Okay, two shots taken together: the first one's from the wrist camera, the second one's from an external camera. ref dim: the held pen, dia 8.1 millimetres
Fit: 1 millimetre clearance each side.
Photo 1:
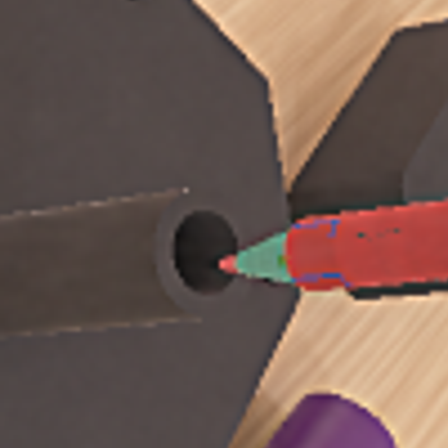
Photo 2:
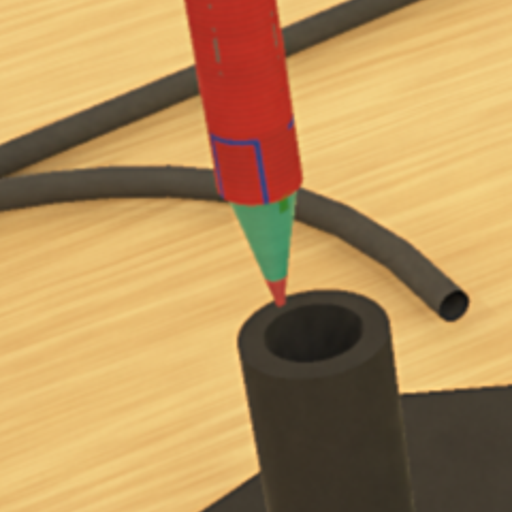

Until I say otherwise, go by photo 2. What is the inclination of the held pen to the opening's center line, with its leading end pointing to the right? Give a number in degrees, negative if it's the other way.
0
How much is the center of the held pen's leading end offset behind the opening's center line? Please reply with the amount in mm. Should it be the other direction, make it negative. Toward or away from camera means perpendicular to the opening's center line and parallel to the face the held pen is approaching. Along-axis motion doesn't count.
-1
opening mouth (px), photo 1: (206, 252)
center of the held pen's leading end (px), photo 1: (221, 265)
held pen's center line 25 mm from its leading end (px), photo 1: (388, 246)
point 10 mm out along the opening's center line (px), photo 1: (268, 245)
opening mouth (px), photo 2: (313, 332)
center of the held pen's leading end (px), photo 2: (280, 303)
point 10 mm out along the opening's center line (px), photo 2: (300, 248)
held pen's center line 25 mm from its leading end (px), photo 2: (243, 77)
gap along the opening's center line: 5 mm
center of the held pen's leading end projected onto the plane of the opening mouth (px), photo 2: (286, 343)
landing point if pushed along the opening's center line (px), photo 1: (191, 268)
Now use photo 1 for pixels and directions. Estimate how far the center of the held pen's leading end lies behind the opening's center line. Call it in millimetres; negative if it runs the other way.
-3
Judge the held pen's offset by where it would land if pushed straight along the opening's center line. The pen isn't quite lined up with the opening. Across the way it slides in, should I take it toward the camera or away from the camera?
away
